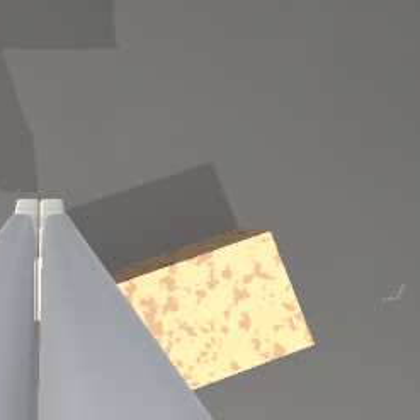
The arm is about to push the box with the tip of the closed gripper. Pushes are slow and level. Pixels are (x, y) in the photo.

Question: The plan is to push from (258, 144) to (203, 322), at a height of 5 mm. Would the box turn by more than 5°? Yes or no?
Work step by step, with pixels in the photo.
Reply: In the photo, it goes mostly down.
The center of mass is at (178, 314). Projected to the push's height, it's at (172, 309).
The push's line passes right of the center of mass.
Pushing down, right of the center of mass, turns it clockwise.
Answer: Yes
